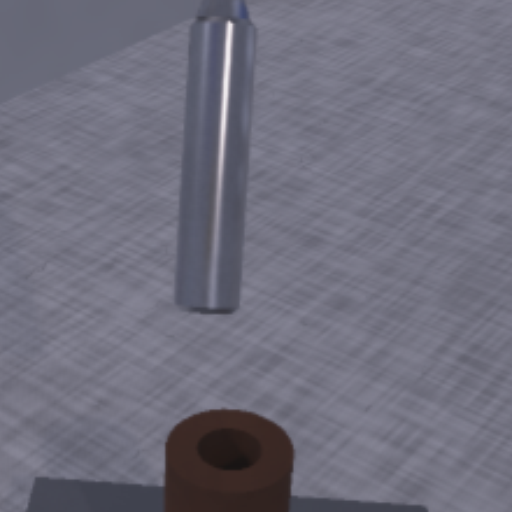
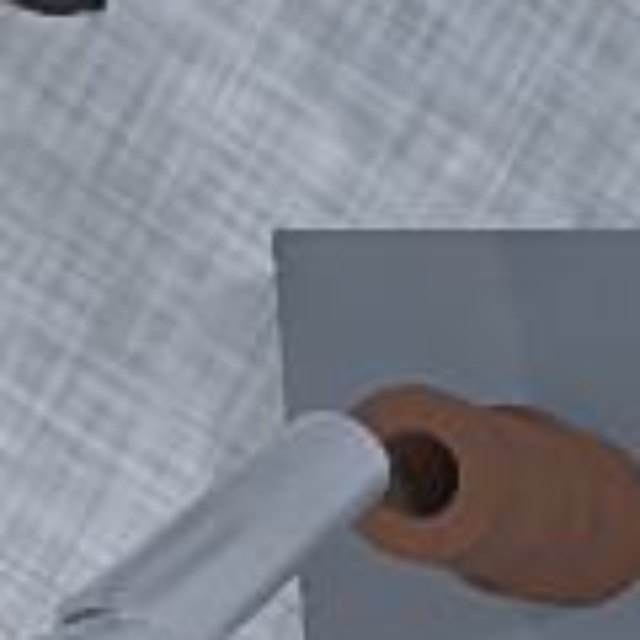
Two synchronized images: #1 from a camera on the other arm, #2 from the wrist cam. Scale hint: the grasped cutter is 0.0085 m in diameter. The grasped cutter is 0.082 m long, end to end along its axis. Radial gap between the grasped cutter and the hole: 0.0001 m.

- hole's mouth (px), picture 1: x=229, y=448
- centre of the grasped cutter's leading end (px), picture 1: x=205, y=312
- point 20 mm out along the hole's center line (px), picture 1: x=236, y=325
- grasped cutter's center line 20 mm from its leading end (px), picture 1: x=215, y=154
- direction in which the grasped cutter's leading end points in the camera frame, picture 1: [-0.06, 1.00, 0.03]
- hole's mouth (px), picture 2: x=415, y=474
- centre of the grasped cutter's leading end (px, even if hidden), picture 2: x=342, y=455
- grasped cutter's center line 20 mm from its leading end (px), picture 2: x=230, y=551
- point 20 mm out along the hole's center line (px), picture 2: x=300, y=440
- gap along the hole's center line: 20.8 mm
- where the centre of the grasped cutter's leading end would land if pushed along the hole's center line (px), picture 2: x=457, y=488
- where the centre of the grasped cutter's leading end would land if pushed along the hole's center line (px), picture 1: x=200, y=440

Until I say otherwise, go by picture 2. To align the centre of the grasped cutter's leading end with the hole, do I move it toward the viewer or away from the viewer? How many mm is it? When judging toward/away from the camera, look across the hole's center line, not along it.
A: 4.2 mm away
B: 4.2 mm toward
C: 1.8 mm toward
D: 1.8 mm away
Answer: A

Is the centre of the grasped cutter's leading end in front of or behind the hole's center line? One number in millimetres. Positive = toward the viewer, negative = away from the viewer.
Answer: 4.2

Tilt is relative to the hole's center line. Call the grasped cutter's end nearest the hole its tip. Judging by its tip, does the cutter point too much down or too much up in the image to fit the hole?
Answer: up
